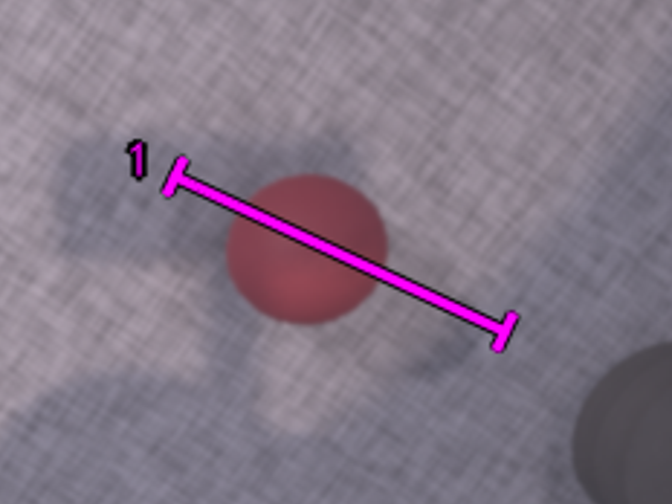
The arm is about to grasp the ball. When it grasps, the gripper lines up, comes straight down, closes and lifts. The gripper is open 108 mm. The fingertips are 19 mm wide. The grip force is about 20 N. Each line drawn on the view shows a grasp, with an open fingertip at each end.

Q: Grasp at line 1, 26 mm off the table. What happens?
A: It's held firmly, and lifts cleanly.
